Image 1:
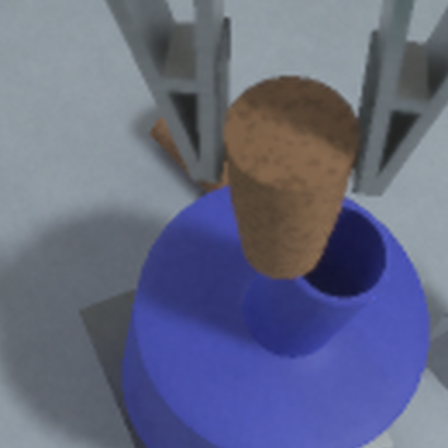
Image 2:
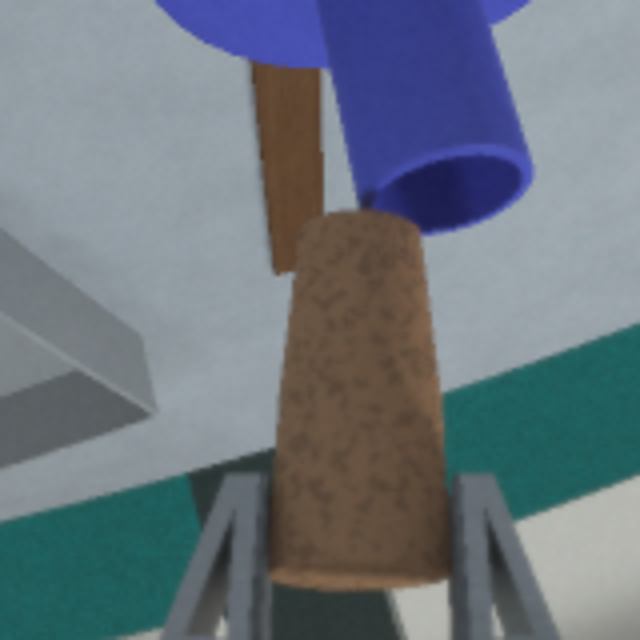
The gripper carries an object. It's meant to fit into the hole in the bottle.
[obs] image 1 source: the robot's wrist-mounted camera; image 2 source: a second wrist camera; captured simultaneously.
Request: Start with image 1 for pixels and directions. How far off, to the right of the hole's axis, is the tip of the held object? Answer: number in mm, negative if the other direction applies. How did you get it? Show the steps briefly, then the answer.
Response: Tip at (282, 242), hole at (339, 250)
Gap along the axis ≈ 2.9 mm
Pushed straight in, it lands at (278, 248)
Its miss has a component of 60.5 px to the left
Scale that way ≈ 5.63 px/mm
Offset = 60.5 / 5.63 = 10.7 mm
Answer: -10.7
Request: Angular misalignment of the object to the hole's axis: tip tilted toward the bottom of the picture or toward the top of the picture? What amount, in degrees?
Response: down, 3°
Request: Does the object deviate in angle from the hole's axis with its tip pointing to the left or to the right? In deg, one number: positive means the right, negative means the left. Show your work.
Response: Tip at (282, 242)
30 mm back along its center line: (289, 158)
If it were straight, that would be at (328, 169)
The difference has a component of 37.5 px to the left
At about 7.05 px/mm, that's 37.5 / 7.05 = 5.3 mm
Its tail end leans asin(5.3 / 30) = 10° that way, so its tip points to the right
Answer: 10
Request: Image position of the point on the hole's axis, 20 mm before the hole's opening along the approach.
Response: (373, 208)
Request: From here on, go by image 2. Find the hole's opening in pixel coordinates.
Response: (448, 195)
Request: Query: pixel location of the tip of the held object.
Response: (360, 238)
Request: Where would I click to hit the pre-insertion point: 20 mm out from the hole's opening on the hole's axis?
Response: (489, 359)
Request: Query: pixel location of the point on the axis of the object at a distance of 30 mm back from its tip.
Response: (360, 501)
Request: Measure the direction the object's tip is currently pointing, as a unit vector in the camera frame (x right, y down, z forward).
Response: [0.00, -0.81, 0.59]
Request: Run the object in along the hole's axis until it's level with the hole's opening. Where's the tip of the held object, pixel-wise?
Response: (355, 216)
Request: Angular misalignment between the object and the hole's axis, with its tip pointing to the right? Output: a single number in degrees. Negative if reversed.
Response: 10
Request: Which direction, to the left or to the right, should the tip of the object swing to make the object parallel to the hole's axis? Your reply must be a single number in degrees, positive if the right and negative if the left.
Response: -10
